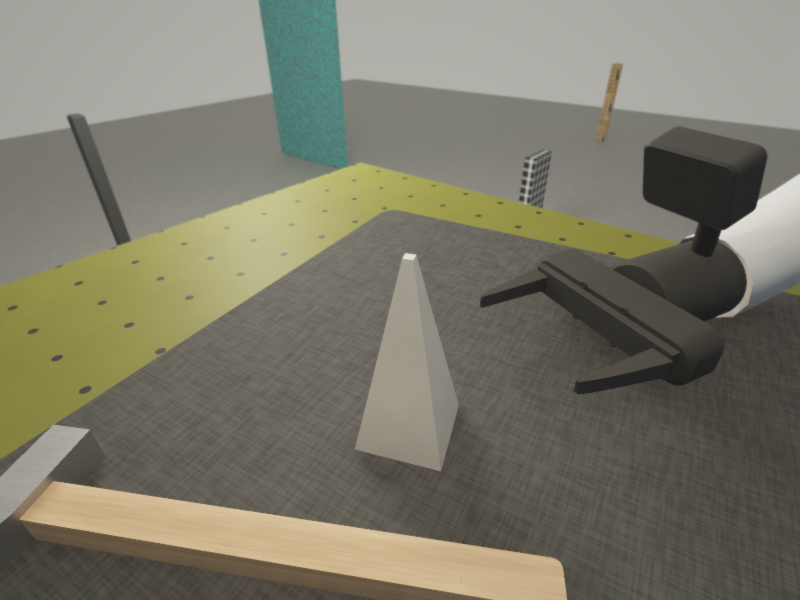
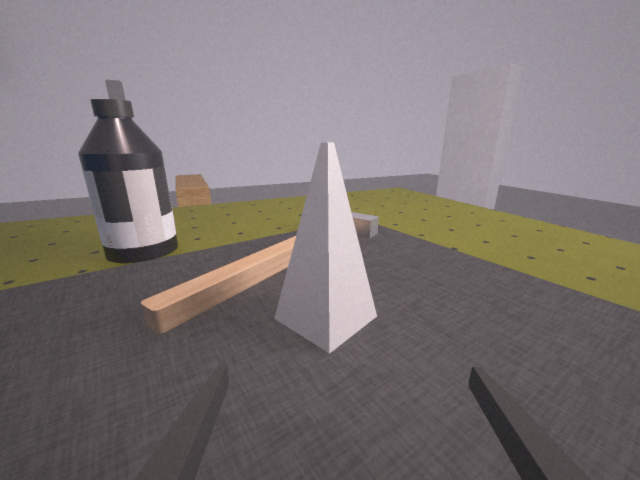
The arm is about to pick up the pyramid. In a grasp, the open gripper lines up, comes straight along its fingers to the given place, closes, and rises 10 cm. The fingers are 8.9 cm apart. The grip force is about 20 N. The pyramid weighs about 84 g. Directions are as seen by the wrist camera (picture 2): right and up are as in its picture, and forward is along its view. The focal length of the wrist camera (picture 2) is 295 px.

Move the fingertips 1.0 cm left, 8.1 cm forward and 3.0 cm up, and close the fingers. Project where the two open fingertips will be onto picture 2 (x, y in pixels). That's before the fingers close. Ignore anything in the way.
(251, 270) and (389, 270)

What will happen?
It's held firmly, and lifts cleanly.
